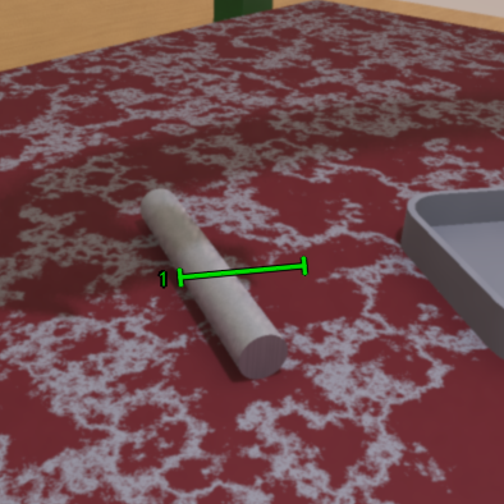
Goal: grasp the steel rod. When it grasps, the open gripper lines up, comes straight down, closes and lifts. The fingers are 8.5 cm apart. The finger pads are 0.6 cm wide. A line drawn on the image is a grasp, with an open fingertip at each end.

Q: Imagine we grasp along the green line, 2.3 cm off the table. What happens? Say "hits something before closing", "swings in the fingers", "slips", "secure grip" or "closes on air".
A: slips
